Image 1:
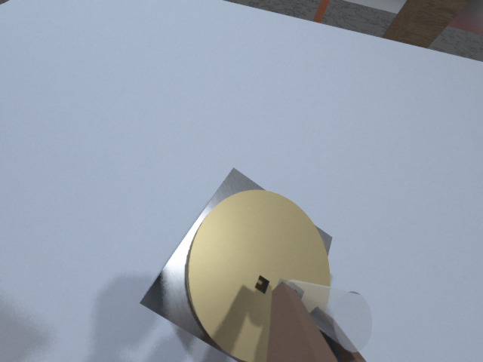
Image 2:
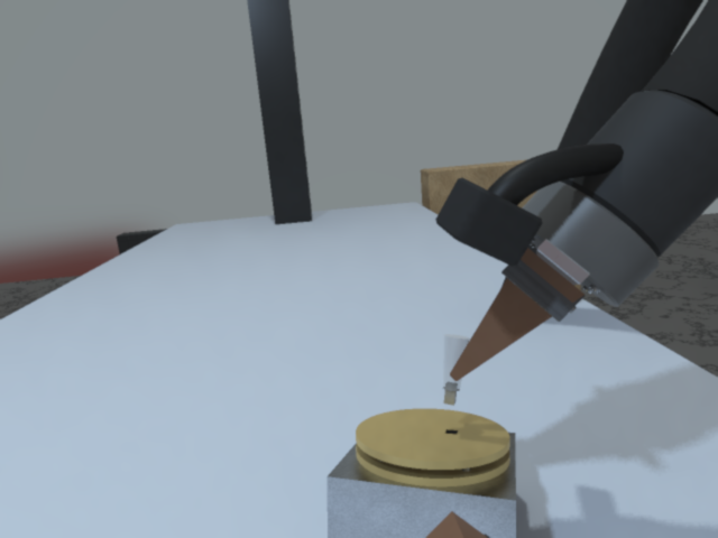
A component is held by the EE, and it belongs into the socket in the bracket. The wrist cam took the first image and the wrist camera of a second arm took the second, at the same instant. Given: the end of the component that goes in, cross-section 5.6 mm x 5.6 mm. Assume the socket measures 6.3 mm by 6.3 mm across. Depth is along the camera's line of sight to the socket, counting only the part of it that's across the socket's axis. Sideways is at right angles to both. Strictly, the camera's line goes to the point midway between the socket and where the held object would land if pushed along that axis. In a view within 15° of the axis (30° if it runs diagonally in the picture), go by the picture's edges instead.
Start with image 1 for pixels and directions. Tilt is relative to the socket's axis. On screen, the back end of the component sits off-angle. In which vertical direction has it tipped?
Down
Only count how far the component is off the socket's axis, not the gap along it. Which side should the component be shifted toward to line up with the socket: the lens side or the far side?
the lens side
